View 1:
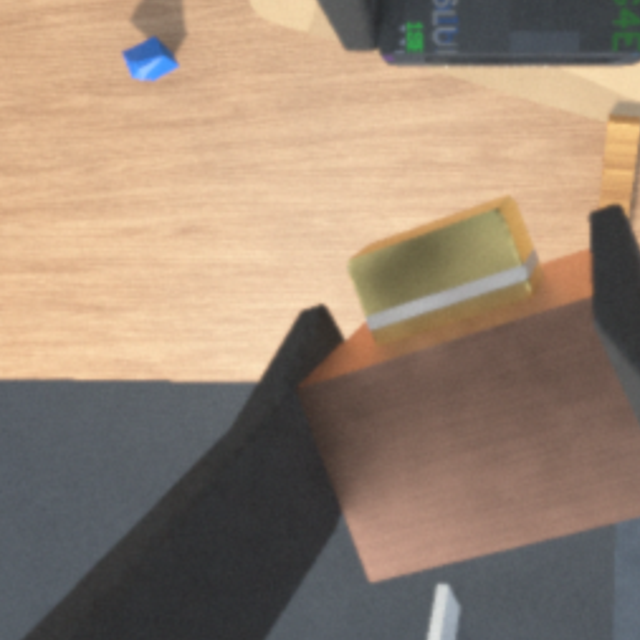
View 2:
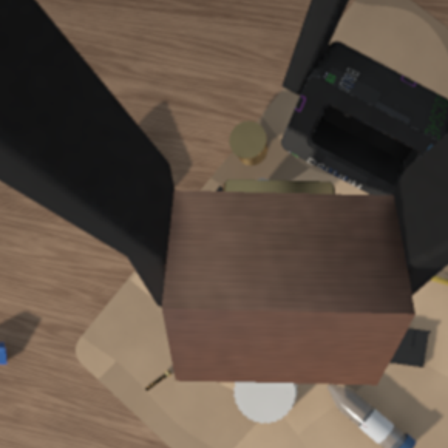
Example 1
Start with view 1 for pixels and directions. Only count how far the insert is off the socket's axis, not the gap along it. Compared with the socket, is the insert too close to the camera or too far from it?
Too far

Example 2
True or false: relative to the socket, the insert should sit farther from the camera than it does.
False

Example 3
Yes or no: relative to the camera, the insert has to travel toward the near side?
Yes

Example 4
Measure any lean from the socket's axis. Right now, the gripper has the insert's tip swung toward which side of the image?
Left

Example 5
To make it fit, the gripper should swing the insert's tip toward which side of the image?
Right

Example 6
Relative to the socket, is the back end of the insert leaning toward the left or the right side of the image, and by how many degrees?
Toward the right side, 21.2 degrees

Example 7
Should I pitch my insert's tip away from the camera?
Yes.

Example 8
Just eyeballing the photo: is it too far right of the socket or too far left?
It's too far left.

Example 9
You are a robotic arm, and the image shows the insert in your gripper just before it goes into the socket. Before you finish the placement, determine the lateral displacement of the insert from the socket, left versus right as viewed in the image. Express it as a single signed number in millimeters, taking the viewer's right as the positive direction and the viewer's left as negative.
-14 mm
